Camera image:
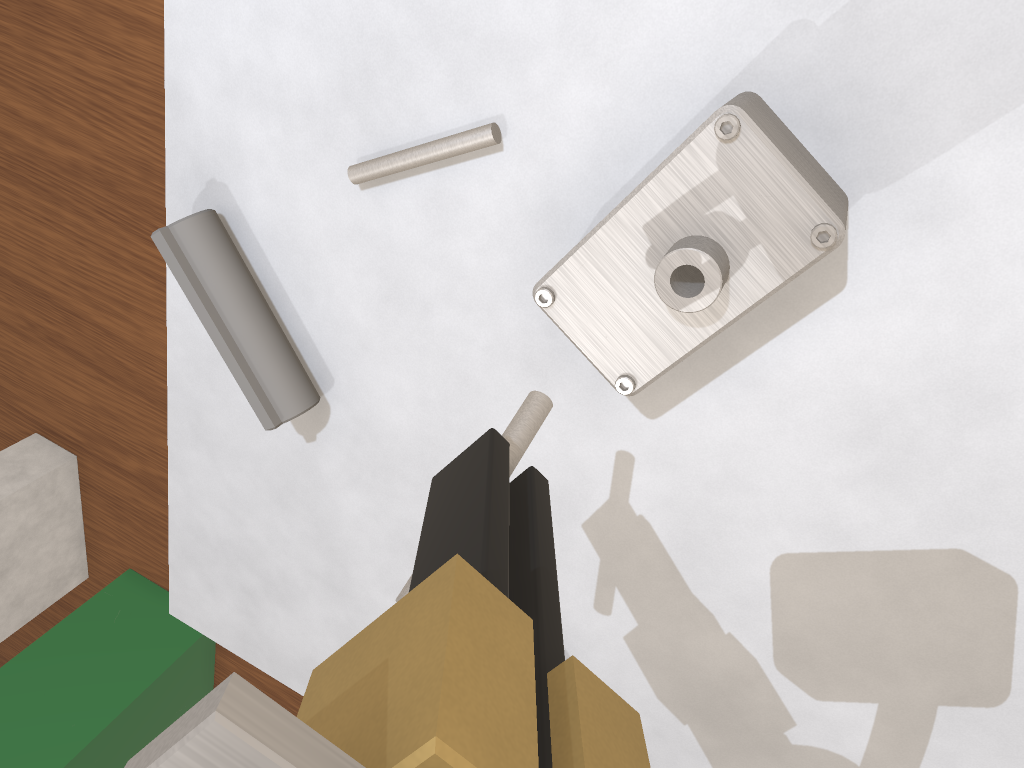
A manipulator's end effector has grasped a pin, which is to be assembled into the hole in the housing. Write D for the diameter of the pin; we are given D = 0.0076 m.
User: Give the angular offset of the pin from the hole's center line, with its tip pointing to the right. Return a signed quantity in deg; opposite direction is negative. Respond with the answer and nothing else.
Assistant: 6
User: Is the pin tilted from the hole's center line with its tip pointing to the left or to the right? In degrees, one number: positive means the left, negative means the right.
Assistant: -6
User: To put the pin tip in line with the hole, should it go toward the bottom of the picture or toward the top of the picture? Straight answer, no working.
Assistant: Up
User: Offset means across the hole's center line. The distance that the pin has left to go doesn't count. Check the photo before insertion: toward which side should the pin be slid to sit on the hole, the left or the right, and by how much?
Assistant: The right, 29.6 mm
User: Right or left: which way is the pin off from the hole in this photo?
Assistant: It's off to the left.
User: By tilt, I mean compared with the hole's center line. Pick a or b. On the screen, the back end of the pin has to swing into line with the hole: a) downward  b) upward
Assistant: b
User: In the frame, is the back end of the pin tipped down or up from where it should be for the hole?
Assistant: down
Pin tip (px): (540, 400)
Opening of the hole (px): (687, 281)
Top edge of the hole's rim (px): (689, 264)
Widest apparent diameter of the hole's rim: 35 px
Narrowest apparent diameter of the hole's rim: 33 px
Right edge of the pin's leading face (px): (552, 404)
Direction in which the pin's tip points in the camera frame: [0.46, -0.69, 0.56]
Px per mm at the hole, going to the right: 3.5
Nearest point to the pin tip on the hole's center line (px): (655, 331)
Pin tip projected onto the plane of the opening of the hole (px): (585, 346)
